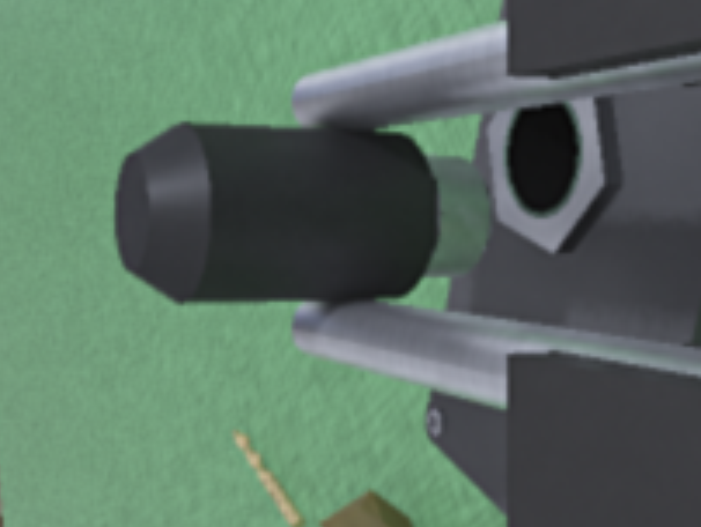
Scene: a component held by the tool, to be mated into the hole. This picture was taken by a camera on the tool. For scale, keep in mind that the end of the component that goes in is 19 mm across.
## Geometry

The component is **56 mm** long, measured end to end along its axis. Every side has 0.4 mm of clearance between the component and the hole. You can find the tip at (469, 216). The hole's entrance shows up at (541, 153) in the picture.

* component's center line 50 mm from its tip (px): (169, 212)
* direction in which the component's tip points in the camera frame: [0.92, 0.01, 0.39]
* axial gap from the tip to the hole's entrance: 0.016 m
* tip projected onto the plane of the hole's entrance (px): (553, 216)

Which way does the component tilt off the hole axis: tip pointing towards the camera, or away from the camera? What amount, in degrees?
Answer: away, 0.9°

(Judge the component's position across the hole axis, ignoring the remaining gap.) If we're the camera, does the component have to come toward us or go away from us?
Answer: away from us

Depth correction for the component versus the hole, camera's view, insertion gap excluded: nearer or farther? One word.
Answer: farther
